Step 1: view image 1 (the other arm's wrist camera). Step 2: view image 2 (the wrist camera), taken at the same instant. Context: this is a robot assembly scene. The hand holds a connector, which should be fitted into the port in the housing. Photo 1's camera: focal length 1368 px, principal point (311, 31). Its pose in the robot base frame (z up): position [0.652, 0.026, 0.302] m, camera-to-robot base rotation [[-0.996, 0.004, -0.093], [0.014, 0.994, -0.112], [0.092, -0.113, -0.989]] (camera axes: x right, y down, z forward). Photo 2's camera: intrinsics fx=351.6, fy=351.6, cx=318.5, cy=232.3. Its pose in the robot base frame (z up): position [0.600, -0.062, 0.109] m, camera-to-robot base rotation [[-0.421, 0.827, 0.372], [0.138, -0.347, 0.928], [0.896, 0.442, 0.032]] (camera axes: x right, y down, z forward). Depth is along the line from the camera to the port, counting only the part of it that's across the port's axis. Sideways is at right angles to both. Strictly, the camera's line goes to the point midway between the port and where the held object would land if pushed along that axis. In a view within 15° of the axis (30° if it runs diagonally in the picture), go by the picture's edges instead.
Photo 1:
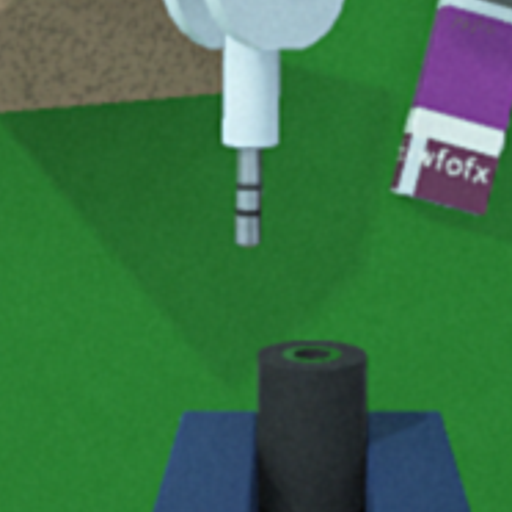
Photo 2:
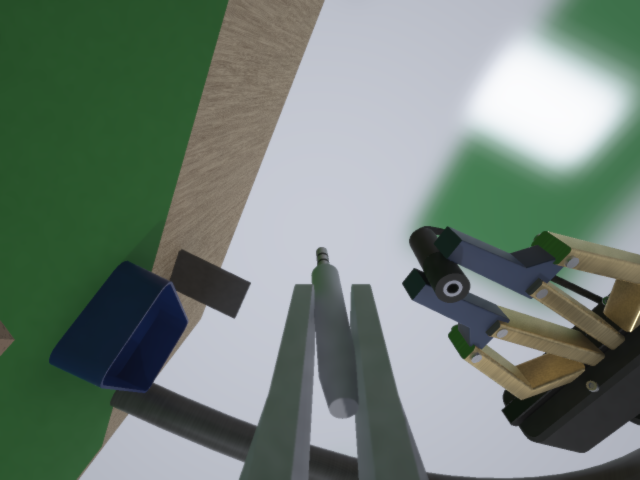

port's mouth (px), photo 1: (311, 354)
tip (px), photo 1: (248, 245)
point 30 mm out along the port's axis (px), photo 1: (311, 62)
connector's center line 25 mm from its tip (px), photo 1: (252, 60)
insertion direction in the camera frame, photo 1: [0.00, 1.00, 0.04]
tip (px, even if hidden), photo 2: (321, 251)
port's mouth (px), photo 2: (452, 288)
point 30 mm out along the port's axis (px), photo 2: (494, 355)
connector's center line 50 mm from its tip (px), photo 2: (340, 385)
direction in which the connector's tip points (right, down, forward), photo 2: [-0.06, -0.41, 0.91]
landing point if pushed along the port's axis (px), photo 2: (321, 247)
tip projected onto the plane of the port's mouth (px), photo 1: (248, 264)
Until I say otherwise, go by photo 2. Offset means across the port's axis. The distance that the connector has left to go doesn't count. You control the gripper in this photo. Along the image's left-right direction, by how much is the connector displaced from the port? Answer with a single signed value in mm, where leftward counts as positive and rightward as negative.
+34.2 mm
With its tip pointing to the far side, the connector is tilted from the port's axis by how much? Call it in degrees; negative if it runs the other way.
-1
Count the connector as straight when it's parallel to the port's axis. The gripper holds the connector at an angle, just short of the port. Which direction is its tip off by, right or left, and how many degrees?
Left, 3 degrees
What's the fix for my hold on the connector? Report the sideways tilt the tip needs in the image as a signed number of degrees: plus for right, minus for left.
3°
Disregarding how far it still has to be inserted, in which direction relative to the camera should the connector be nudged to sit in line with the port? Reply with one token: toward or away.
away
